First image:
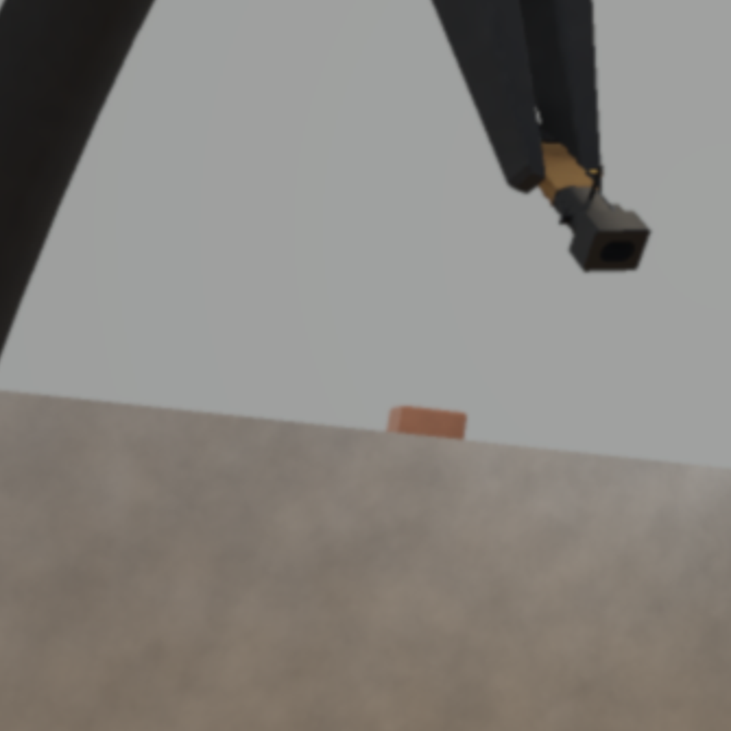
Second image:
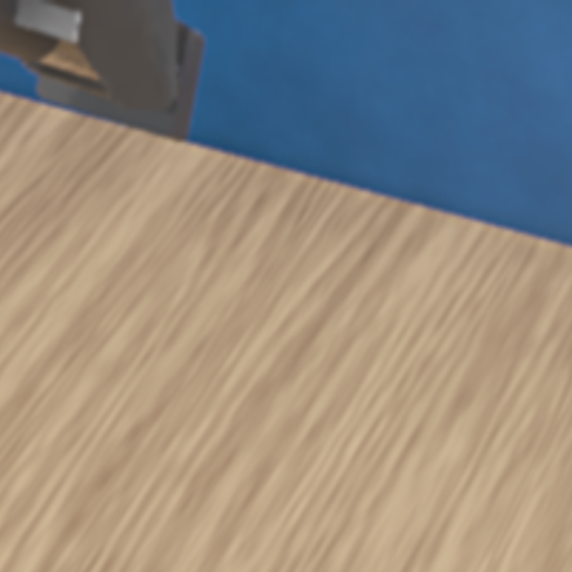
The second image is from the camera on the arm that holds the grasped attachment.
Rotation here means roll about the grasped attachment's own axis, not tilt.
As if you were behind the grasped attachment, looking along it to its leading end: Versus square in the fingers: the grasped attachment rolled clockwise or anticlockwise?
clockwise

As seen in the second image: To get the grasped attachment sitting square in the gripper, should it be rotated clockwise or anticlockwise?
anticlockwise

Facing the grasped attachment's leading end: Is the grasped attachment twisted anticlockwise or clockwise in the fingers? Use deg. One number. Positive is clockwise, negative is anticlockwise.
-17

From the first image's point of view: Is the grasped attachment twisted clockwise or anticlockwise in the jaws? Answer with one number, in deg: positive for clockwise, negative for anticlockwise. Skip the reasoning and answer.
-17
